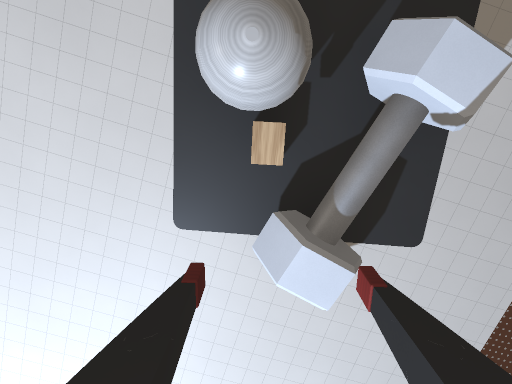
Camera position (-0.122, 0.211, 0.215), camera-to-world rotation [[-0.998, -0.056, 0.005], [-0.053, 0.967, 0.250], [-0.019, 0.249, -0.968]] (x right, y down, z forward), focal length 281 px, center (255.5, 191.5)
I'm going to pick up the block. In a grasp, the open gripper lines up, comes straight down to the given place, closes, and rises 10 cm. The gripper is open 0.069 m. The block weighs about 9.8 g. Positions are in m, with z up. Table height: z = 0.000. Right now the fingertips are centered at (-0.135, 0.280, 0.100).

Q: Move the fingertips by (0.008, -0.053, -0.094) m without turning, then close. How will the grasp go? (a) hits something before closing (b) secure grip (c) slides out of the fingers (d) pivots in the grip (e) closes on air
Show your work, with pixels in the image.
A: Open fingertips: (219, 141) and (314, 143)
Their height above the table: 0.007 m
Way in: clear.
The fingers overlap it by 0.021 m from their tips.
Width at the pads: 0.021 m
Once gripped, the pads press on it head-on.
Weight: about 9.8 g
Center of mass: (267, 142), 0.001 m horizontally from the middle of where it's gripped
The pads can hold that.
Answer: b

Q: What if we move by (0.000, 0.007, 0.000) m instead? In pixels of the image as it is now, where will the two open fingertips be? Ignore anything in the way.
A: (205, 289) and (354, 292)
